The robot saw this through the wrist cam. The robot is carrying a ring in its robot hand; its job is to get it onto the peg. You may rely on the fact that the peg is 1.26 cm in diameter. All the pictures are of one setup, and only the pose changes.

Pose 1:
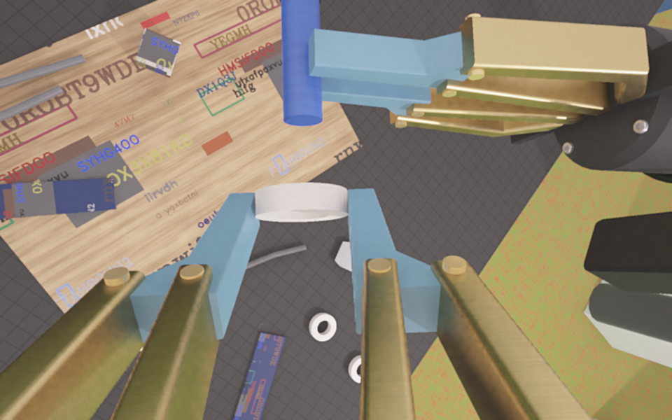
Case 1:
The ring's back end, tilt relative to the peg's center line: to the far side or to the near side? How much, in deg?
Near side, 3°

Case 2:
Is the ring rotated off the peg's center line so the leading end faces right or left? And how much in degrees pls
0°
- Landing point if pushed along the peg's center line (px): [299, 114]

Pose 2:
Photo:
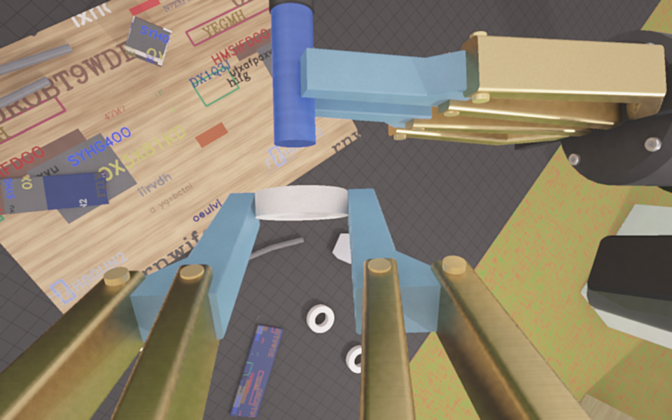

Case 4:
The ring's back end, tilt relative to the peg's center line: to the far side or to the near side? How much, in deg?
Near side, 3°

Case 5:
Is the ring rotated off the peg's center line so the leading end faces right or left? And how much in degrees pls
0°
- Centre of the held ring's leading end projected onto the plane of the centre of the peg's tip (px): [300, 143]

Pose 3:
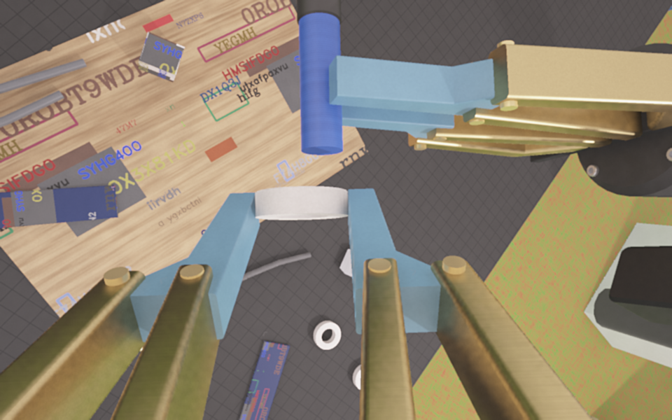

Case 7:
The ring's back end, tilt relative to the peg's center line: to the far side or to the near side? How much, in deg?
0°

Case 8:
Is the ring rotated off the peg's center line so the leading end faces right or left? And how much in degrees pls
0°
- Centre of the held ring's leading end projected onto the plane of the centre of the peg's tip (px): [301, 151]

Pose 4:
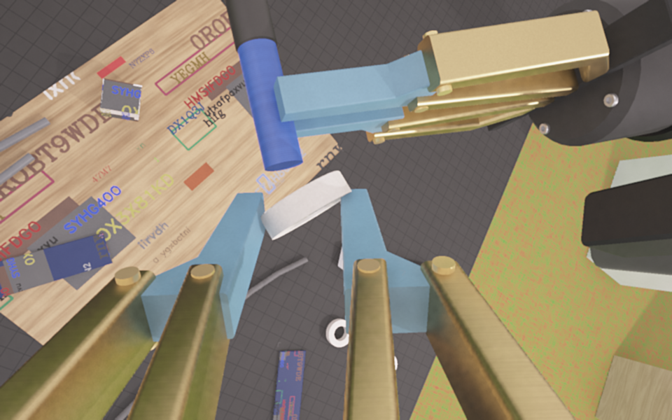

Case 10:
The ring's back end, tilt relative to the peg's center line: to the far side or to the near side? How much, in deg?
0°

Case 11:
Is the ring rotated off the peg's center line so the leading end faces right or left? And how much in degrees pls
Left, 18°
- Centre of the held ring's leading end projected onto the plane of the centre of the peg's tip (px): [291, 158]

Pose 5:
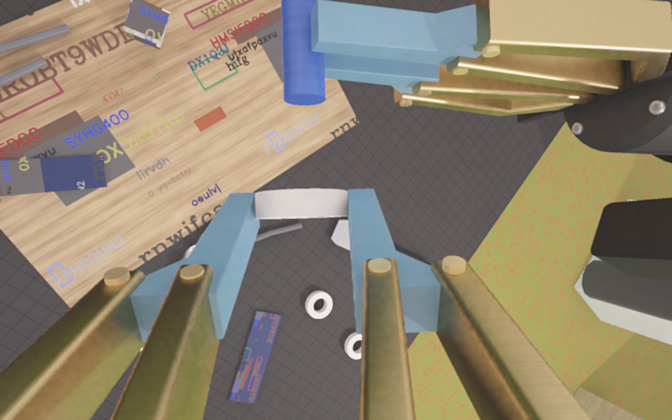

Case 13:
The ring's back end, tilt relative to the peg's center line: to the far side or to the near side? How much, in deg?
0°

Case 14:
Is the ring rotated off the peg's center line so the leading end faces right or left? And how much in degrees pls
0°
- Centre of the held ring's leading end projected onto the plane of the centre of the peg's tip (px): [299, 100]

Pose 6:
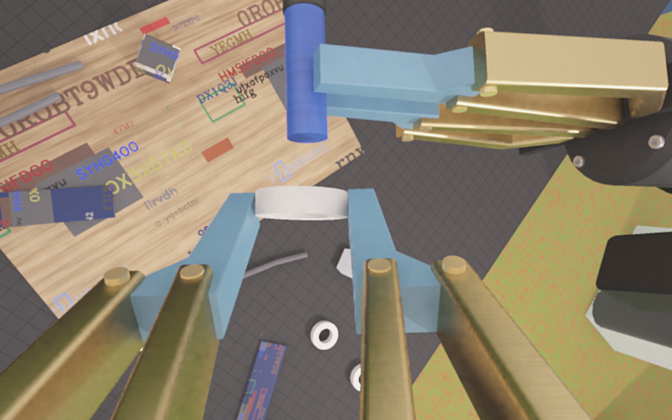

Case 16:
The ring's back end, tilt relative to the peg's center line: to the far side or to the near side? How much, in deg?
Far side, 1°

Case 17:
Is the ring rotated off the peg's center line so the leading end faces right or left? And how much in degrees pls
Right, 2°
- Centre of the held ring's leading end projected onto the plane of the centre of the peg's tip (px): [301, 136]

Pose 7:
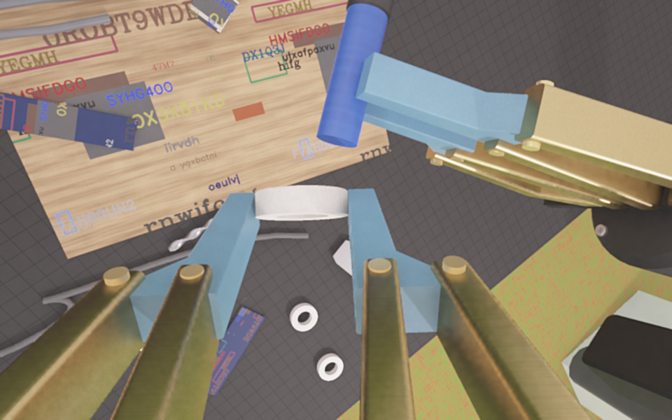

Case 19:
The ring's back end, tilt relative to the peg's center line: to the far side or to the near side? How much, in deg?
Near side, 4°

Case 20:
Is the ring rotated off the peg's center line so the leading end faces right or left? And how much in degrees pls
Left, 15°
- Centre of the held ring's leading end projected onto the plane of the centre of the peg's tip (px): [315, 136]
